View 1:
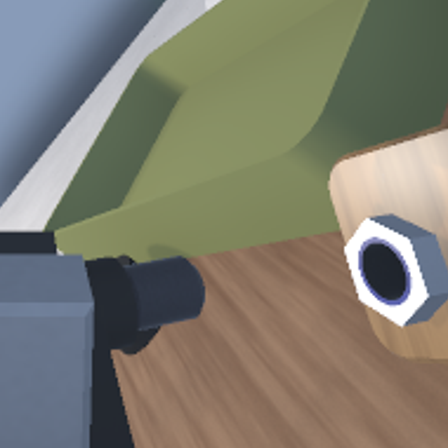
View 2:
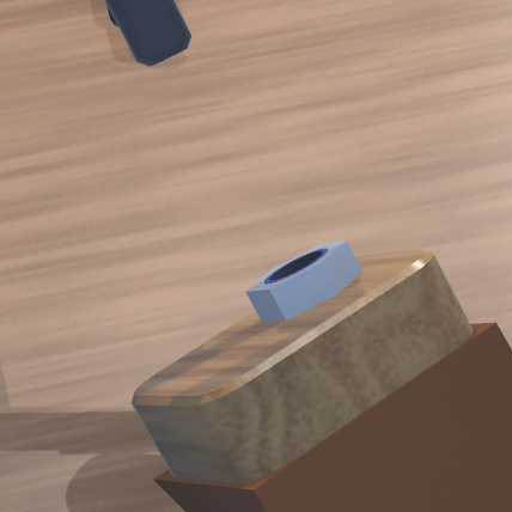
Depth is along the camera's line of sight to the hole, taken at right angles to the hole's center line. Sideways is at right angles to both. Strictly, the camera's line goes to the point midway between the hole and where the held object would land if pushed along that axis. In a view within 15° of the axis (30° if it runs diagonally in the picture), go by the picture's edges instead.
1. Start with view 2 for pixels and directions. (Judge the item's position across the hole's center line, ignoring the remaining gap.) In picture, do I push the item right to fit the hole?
Yes
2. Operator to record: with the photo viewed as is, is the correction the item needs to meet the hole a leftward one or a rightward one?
Rightward
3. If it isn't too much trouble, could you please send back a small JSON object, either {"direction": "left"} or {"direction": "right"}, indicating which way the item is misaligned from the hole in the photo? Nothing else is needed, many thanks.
{"direction": "left"}
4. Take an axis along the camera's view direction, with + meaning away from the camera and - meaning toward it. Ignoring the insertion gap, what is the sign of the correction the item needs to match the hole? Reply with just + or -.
+
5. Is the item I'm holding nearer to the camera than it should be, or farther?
It's nearer than it should be.
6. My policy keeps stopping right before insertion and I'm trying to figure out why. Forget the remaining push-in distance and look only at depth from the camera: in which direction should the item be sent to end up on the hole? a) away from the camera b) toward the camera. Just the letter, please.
a
